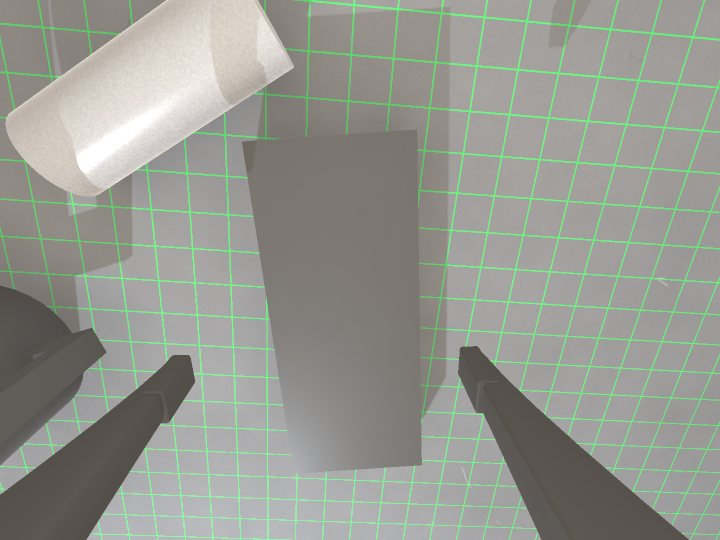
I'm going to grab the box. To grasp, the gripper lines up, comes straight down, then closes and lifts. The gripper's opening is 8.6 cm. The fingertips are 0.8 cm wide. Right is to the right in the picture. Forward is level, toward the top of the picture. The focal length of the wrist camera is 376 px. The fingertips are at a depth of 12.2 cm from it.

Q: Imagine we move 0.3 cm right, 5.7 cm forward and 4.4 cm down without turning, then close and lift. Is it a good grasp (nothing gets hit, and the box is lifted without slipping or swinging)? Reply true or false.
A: true

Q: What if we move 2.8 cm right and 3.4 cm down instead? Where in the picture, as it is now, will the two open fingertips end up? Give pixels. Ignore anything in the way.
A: (296, 320) and (504, 314)

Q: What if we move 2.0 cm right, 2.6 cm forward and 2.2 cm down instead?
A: (264, 269) and (503, 263)

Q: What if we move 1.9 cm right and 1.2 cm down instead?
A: (261, 348) and (502, 341)

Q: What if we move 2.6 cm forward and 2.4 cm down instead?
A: (209, 269) and (446, 263)

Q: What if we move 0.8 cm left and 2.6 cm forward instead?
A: (154, 295) and (439, 287)

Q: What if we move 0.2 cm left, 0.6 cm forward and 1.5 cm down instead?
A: (201, 330) and (443, 323)

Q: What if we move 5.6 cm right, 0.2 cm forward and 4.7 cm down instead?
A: (361, 303) and (554, 297)

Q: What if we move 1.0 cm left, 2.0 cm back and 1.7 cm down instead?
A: (192, 388) and (416, 381)
